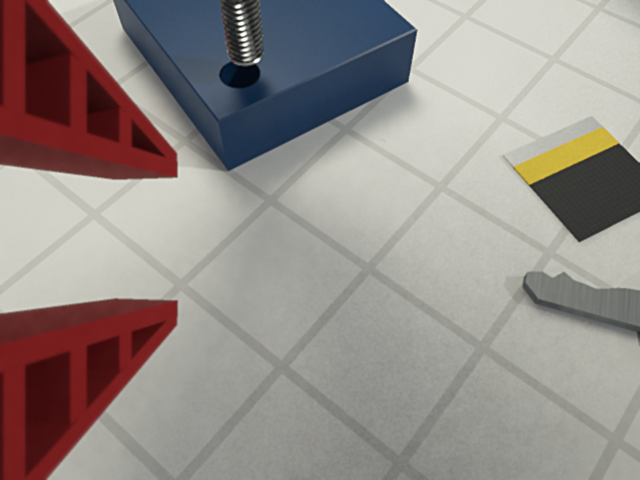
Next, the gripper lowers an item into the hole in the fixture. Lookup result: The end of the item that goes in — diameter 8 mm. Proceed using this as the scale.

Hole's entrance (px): (239, 73)
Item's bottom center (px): (245, 54)
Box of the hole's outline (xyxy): [219, 59, 260, 88]
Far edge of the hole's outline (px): (238, 59)
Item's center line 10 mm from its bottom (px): (241, 13)
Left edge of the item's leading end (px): (227, 55)
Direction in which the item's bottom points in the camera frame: [-0.02, 0.55, 0.83]
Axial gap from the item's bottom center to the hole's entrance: 0.6 cm
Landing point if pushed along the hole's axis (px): (248, 76)
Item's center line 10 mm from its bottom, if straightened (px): (240, 14)
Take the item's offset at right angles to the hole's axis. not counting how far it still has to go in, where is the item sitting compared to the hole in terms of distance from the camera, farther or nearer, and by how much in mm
nearer, 1 mm
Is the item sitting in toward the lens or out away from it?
in
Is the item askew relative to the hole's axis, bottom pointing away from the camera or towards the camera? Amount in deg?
2° towards
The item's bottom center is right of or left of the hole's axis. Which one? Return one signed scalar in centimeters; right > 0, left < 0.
0.2
